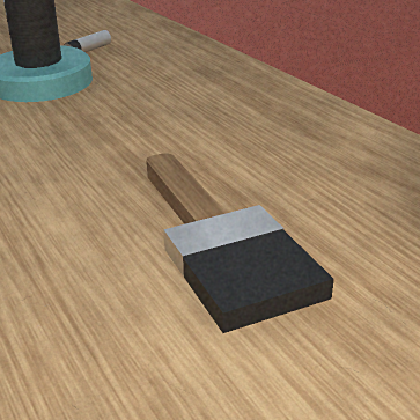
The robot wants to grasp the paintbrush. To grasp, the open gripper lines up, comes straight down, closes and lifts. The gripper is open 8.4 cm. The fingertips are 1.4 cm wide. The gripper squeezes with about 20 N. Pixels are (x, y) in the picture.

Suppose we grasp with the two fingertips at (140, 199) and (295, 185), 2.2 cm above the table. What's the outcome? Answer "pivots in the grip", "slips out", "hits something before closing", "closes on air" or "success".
closes on air
